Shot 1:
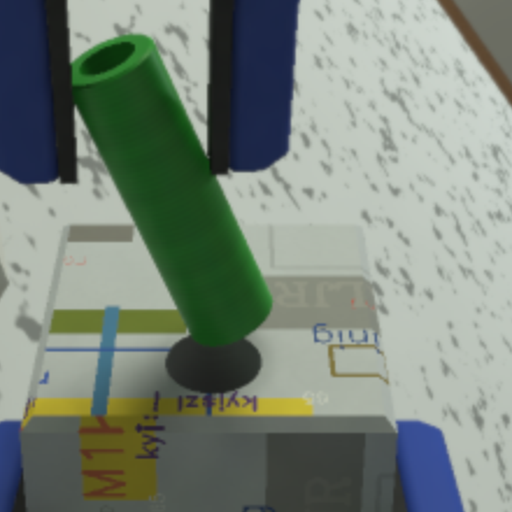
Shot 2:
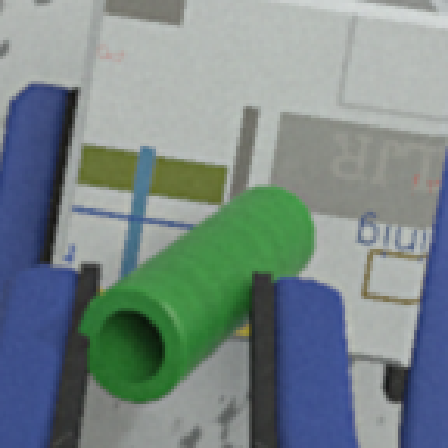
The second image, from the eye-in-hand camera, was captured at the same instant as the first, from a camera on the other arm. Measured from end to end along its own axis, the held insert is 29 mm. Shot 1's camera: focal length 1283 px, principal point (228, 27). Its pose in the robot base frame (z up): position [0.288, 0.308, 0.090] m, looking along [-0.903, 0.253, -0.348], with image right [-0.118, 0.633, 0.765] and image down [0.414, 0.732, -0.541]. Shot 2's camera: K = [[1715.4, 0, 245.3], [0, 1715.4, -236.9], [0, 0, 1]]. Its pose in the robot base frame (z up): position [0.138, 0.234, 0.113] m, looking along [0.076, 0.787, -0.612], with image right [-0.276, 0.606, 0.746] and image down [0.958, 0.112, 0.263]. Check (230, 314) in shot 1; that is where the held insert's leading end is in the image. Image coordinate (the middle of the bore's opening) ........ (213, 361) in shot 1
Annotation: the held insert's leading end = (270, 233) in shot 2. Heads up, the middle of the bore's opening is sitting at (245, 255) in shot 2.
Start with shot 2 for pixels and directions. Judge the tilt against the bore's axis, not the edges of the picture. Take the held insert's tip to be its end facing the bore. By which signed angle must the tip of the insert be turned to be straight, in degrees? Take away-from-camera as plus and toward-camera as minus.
-4°

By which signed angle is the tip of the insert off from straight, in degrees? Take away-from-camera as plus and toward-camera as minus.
+4°

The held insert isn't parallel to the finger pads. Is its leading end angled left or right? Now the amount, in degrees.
Right, 21°

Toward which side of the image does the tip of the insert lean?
Right

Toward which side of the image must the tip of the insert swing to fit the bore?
Left

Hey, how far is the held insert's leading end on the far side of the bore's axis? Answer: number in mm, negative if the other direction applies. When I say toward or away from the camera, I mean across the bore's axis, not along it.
-3.0

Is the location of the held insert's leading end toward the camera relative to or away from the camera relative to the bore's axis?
Toward

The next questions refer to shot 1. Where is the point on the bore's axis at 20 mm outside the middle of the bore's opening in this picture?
(212, 179)

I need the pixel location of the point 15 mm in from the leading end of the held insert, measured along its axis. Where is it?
(170, 190)

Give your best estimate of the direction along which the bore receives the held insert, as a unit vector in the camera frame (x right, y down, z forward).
[0.00, 0.91, 0.42]

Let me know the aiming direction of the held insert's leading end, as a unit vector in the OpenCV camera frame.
[0.37, 0.84, 0.39]

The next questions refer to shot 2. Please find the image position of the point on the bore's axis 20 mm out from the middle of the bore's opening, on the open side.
(247, 348)

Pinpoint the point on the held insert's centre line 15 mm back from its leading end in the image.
(206, 285)

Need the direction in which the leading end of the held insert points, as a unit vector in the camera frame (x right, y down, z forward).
[0.36, -0.02, 0.93]

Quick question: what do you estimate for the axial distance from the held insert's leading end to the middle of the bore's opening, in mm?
2.9 mm

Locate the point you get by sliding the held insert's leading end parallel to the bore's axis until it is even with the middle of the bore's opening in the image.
(269, 221)

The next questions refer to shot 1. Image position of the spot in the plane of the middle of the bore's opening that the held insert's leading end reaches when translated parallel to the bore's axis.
(230, 338)

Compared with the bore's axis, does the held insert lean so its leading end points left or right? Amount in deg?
Right, 22°

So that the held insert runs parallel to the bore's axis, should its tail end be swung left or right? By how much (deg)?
Right, 22°
